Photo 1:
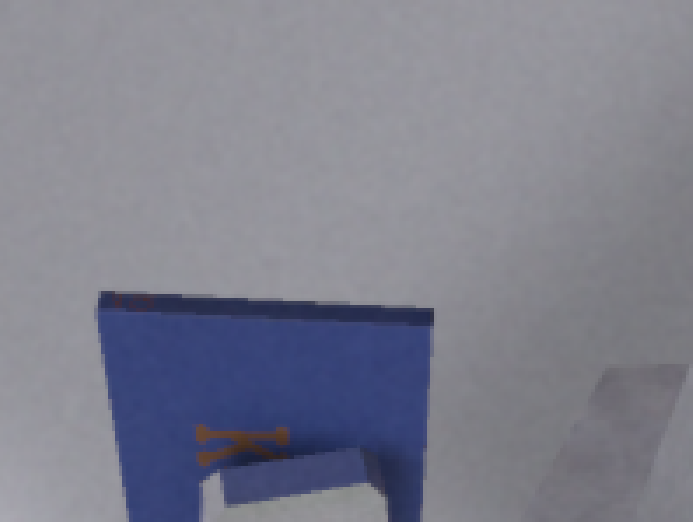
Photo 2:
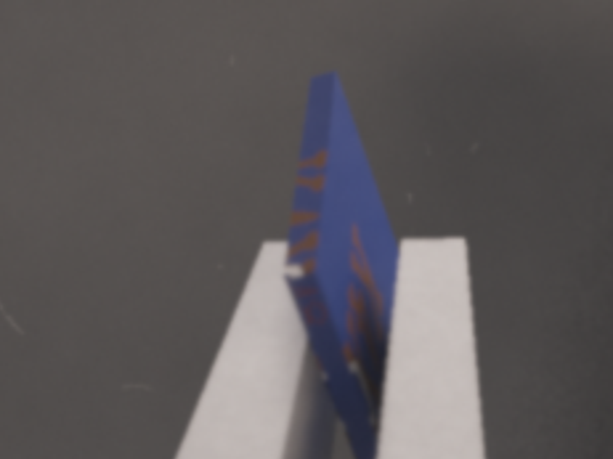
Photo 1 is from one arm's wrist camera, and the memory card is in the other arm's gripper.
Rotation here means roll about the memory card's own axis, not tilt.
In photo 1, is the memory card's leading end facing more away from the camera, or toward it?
Toward
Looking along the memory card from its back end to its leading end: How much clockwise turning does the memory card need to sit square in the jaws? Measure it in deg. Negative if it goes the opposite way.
+14
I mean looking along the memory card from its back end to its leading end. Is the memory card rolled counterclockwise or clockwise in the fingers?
Counterclockwise
